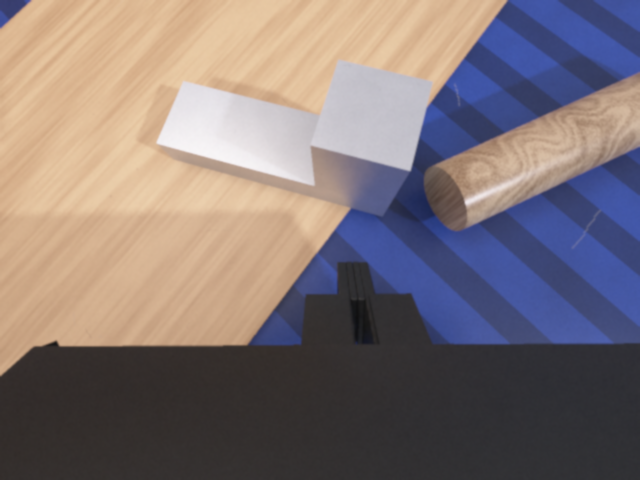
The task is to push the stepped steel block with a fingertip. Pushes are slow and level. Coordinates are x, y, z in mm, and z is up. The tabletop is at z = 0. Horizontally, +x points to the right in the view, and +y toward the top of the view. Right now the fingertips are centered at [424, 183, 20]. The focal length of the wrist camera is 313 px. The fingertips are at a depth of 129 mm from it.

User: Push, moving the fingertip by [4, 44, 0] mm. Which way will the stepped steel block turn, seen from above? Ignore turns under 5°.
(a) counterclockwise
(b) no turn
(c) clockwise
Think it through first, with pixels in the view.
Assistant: The push goes from [351, 282] to [358, 183].
In the view, it goes mostly up.
The center of mass is at [312, 146].
The push's line passes right of the center of mass.
Pushing up, right of the center of mass, turns it counterclockwise.
Answer: a
